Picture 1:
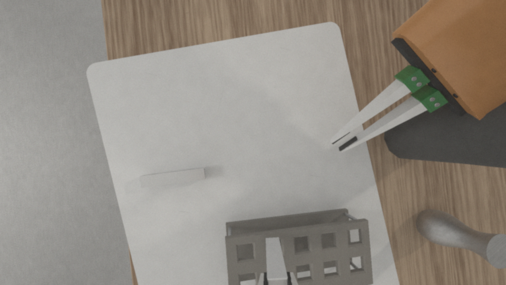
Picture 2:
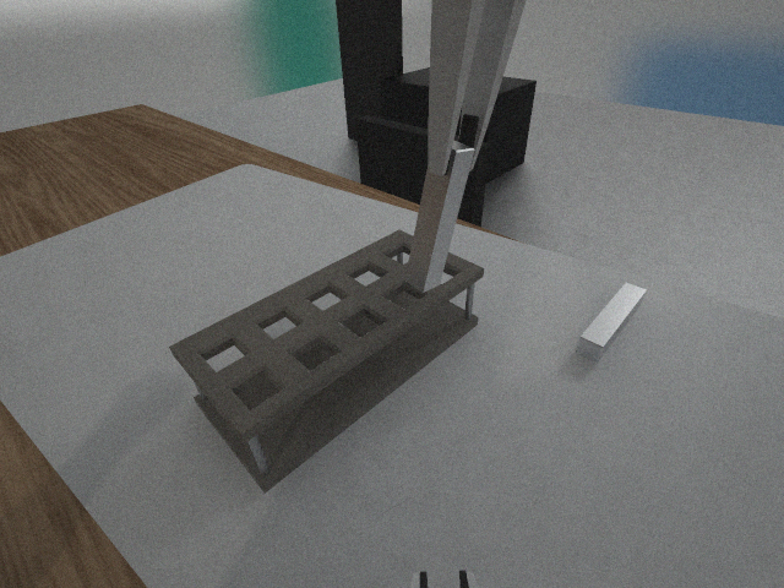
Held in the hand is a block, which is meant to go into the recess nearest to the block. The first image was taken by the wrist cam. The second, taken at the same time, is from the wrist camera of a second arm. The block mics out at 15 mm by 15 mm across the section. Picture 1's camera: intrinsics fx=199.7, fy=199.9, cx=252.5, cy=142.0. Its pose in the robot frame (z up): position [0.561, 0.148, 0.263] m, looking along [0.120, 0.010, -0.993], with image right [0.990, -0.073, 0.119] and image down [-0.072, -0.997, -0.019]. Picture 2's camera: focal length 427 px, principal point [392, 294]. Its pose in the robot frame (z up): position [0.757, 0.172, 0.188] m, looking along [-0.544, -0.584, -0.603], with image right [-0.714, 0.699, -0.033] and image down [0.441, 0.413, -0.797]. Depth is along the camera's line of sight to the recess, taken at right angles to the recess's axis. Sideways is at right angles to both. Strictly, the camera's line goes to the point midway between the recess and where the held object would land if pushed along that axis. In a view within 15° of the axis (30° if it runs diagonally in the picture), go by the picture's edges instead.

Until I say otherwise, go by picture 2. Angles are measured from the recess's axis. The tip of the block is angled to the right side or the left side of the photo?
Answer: It is angled to the left side.
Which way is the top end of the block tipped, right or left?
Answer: It's tipped right.
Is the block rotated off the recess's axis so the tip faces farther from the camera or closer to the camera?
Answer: Closer
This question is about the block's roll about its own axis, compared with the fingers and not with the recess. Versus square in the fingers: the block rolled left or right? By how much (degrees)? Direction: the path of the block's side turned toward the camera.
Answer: 1° right
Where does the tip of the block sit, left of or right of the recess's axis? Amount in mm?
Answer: 11 mm right
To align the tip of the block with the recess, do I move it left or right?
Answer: Left
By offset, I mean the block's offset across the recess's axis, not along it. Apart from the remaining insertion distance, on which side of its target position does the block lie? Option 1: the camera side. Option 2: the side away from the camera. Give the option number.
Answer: 1
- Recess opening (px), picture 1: [274, 248]
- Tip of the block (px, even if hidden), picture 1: [272, 244]
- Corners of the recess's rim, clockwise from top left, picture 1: [266, 242], [281, 240], [282, 255], [267, 257]
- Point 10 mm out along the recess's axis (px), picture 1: [276, 253]
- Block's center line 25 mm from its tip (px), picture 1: [273, 254]
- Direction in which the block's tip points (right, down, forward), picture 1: [0.05, 0.11, 0.99]
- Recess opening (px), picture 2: [403, 294]
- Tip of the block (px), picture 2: [421, 283]
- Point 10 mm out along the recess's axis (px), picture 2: [403, 280]
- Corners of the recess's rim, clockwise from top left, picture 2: [383, 294], [403, 282], [424, 293], [404, 307]
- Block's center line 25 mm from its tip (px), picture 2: [430, 247]
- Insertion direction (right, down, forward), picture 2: [0.03, 0.80, 0.60]
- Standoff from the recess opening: 11 mm
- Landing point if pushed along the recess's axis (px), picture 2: [421, 298]
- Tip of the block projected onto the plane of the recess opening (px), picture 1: [270, 239]
